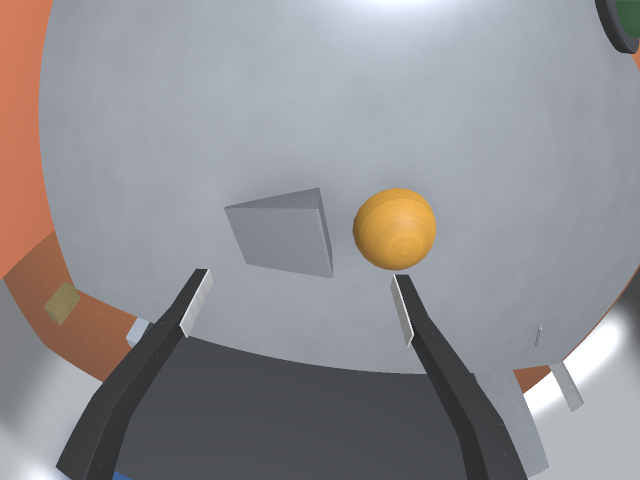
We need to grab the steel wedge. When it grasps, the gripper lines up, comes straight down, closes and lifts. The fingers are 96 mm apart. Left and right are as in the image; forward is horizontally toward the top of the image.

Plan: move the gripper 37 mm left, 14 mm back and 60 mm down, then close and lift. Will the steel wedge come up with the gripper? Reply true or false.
false

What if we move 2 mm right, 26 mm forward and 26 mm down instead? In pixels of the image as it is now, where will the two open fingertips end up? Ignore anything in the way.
[220, 211] and [391, 214]

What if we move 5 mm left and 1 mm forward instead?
[202, 274] and [382, 279]

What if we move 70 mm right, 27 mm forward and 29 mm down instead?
[341, 207] and [488, 215]

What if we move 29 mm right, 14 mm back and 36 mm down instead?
[276, 259] and [417, 261]
